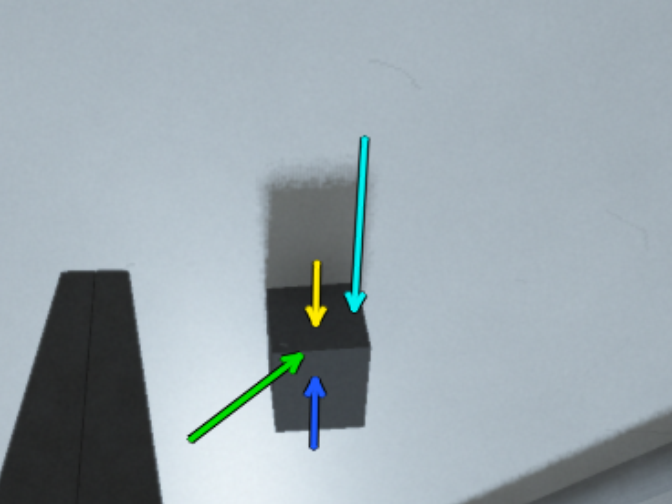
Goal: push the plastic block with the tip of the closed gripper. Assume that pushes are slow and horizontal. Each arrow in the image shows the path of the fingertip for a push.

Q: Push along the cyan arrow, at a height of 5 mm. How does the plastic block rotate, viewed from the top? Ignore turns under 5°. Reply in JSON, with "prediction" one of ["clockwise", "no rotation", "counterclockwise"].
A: {"prediction": "clockwise"}
